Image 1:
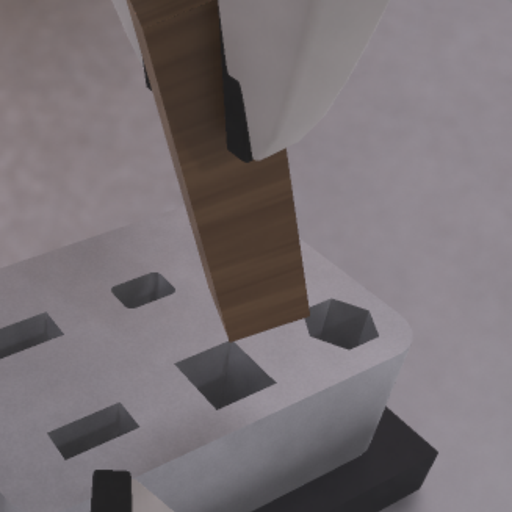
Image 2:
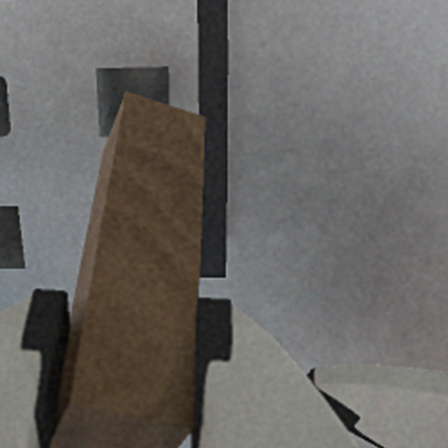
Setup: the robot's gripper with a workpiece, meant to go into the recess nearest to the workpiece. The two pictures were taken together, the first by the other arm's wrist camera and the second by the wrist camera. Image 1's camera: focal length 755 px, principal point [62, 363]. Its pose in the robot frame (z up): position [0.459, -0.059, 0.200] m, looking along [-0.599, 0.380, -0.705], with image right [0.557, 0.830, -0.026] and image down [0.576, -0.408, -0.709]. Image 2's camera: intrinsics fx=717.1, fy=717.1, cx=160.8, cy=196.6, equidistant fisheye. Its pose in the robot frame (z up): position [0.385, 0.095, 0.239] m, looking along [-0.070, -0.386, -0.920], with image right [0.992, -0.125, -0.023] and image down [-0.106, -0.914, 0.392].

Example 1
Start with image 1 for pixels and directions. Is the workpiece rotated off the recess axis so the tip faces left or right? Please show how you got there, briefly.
Tip at [257, 301]
50 mm back along its center line: [216, 115]
If it were straight, that would be at [301, 85]
The difference has a component of 76.9 px left
At about 5.8 px/mm, that's 76.9 / 5.8 = 13.3 mm
Its tail end leans asin(13.3 / 50) = 15° that way, so its tip points right
So: Right
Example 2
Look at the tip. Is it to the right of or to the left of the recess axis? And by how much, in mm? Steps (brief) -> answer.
Tip at [257, 301], recess at [224, 373]
Gap along the axis ≈ 28.2 mm
Pushed straight in, it lands at [239, 387]
Its miss has a component of 17.5 px right
Scale that way ≈ 4.06 px/mm
Offset = 17.5 / 4.06 = 4.3 mm
So: 4.3 mm right
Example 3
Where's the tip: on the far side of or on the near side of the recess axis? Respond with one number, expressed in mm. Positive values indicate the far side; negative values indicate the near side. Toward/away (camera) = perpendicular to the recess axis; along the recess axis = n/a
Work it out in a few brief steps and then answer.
Image 1: tip at [257, 301], recess at [224, 373]
Image 2: tip at [152, 135], recess at [133, 102]
Let g be the gap along the axis, d the offset away from image 1's camera, and s the offset to the right in image 1
s ≈ 4.3 mm
In image 1 it looks 17.1 mm out along the axis: 0.71 g + 0.7 d - 0.01 s = 17.1
In image 2 it looks 5.7 mm across the axis (right is positive): -0.86 d + 0.51 s = 5.7
Solving: g = 28.2 mm, d = -4.1 mm
So: -4.1
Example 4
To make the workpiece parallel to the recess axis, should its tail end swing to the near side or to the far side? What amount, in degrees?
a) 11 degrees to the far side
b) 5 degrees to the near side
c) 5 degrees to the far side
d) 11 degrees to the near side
a
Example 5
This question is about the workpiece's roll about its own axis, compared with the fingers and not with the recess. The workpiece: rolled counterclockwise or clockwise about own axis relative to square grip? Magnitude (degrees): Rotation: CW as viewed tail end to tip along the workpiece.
18 degrees clockwise
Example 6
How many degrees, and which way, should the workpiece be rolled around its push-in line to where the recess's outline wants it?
21° counterclockwise.
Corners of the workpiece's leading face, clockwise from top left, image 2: [126, 91], [205, 116], [177, 175], [102, 152]
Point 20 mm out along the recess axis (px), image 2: [128, 125]
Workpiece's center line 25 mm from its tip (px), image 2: [142, 213]
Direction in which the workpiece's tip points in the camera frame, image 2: [0.07, -0.67, 0.74]
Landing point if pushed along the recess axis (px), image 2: [156, 101]
